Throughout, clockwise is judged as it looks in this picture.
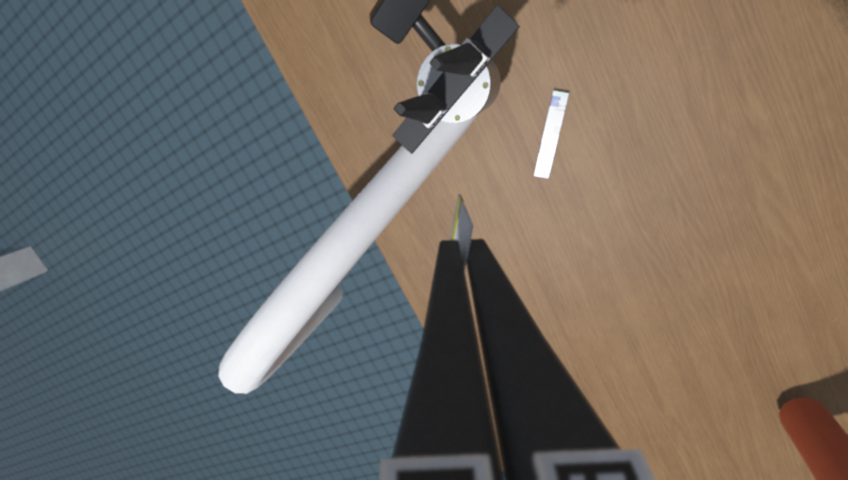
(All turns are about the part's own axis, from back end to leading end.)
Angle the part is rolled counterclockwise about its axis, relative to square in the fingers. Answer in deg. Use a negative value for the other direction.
-11

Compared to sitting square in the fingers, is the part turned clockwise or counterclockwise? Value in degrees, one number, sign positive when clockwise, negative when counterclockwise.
+11
